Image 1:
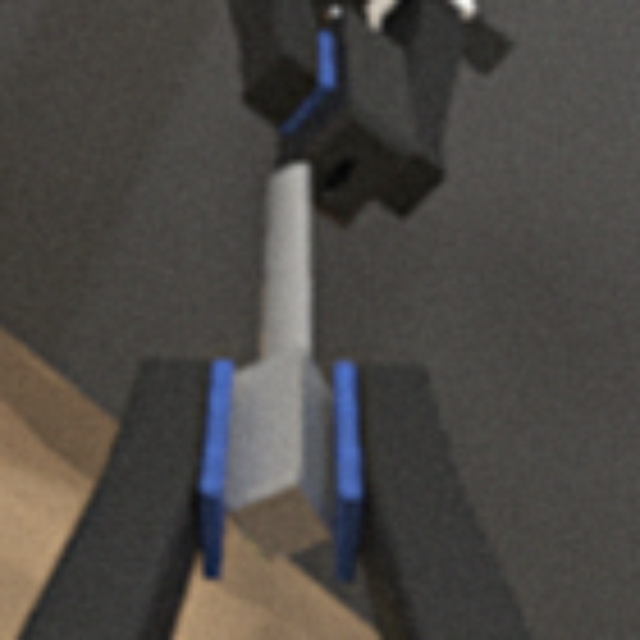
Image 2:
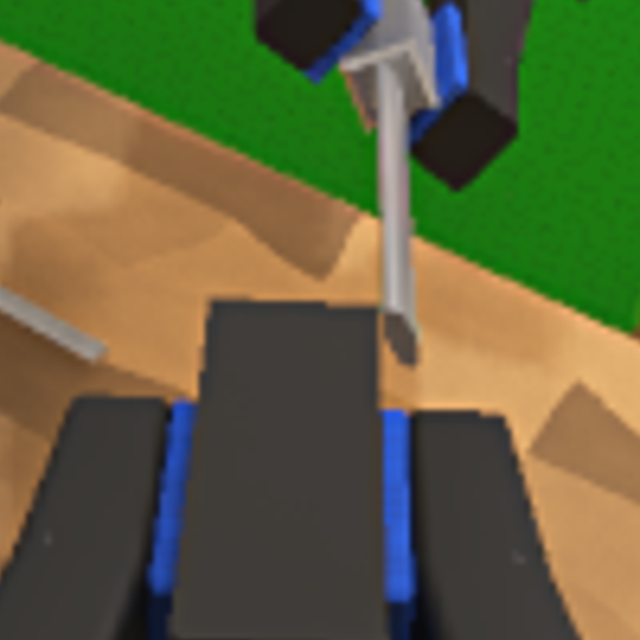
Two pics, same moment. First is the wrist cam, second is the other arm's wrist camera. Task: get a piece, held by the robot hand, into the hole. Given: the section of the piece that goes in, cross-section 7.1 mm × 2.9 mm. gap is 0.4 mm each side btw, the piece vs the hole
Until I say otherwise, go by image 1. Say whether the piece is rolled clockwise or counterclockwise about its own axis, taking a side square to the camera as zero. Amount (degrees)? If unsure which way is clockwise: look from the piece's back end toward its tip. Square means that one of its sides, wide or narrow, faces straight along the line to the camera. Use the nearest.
Unclear from this view: probably between 4.0° counterclockwise and 33.0° counterclockwise. A closer look or another angle would help.
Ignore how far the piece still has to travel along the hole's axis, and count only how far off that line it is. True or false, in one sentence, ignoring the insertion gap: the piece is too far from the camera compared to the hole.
False, it is not too far from the camera.
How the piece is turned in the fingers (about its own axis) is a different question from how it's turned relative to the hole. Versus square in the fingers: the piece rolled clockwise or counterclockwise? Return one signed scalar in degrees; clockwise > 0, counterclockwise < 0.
-28.8
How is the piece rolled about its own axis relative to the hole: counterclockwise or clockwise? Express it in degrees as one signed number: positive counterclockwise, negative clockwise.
-23.4
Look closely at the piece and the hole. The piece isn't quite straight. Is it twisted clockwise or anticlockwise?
clockwise
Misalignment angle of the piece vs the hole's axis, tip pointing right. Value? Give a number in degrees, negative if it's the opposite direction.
0.0
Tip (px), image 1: [289, 176]
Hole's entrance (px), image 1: [338, 176]
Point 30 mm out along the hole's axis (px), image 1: [342, 267]
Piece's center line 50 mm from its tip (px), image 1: [285, 354]
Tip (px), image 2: [401, 338]
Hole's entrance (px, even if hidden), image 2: [294, 401]
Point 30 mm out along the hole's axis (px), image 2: [300, 238]
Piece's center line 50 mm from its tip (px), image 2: [390, 112]
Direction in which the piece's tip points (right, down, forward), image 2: [-0.01, 0.36, -0.93]
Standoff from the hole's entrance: 12 mm
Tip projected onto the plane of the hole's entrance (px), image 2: [404, 409]
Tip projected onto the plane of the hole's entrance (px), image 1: [289, 143]
